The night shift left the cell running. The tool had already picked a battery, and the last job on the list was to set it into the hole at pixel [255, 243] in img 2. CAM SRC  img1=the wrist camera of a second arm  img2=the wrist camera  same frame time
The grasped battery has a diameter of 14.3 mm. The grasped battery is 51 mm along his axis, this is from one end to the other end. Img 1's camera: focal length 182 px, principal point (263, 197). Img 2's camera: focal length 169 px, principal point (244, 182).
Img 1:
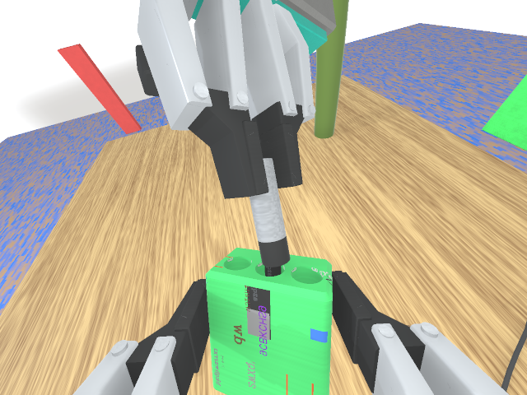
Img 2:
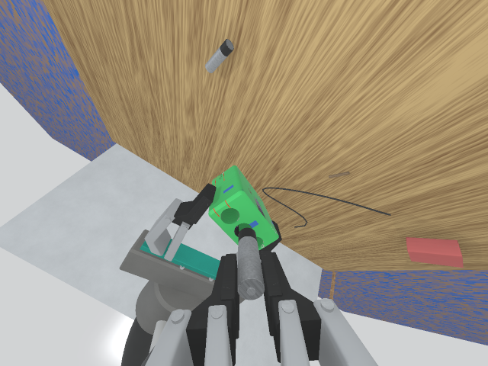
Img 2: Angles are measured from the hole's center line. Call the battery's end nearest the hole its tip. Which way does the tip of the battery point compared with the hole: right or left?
Right

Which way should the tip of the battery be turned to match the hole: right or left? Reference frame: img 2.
Left

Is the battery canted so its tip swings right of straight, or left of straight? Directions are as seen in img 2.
Right

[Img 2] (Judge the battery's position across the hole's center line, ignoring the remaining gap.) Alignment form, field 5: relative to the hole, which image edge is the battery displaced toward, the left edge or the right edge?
Left edge

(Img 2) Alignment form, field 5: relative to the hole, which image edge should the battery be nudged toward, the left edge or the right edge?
Right edge

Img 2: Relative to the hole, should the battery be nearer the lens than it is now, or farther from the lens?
Farther

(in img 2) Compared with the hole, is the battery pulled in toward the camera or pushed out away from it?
Pulled in

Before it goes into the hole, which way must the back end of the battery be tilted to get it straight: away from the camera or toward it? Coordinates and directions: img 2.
The back end must be tilted 8.9° away from the camera.

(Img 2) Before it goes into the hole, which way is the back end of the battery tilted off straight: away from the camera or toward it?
The back end is tilted 8.9° toward the camera.

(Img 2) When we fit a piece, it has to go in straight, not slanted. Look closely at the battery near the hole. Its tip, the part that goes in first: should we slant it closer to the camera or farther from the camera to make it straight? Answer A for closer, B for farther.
A
